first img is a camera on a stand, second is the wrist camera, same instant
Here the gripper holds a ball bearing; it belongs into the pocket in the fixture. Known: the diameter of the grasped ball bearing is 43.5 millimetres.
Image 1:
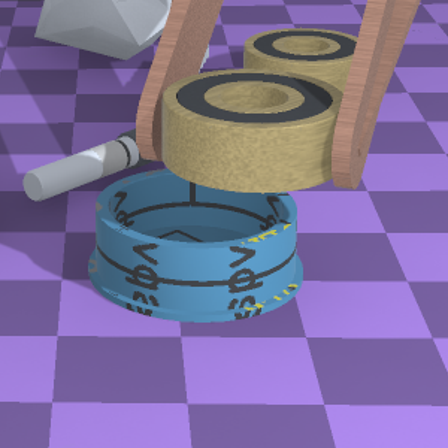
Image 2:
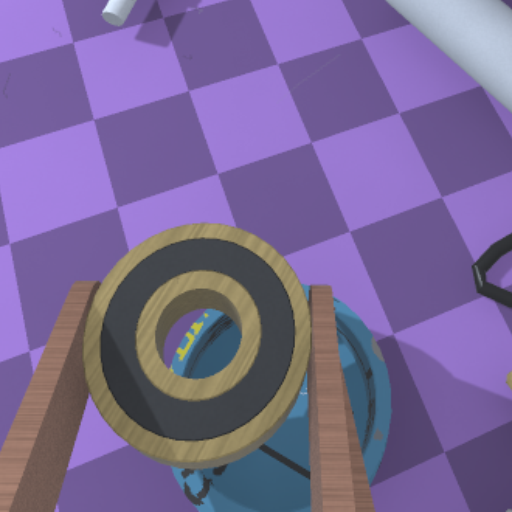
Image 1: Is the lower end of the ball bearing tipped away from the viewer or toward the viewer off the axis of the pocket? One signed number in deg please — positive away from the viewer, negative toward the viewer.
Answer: 0

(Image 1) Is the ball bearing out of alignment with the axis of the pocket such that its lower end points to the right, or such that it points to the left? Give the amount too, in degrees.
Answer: 0 degrees

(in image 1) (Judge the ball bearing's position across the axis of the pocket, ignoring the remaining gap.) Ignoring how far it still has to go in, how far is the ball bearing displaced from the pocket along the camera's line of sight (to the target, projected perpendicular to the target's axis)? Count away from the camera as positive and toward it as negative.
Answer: -10.6 mm

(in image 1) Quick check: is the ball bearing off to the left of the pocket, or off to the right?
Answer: It's off to the right.

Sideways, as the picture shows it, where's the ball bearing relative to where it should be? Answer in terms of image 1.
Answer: Too far right
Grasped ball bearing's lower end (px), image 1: (252, 157)
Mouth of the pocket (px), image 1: (195, 205)
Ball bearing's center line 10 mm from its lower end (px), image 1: (253, 118)
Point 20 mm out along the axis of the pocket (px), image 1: (196, 131)
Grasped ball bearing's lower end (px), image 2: (203, 349)
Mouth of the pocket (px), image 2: (278, 395)
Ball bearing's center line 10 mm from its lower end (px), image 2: (200, 338)
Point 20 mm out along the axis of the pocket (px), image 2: (281, 380)
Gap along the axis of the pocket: 17.6 mm
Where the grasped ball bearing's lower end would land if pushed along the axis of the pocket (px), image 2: (208, 365)
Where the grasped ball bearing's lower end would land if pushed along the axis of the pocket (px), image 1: (250, 224)

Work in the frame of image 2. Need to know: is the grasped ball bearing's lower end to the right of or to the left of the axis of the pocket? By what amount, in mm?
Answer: 16.2 mm left

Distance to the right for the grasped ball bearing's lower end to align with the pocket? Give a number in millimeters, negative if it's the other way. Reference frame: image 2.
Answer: 16.2
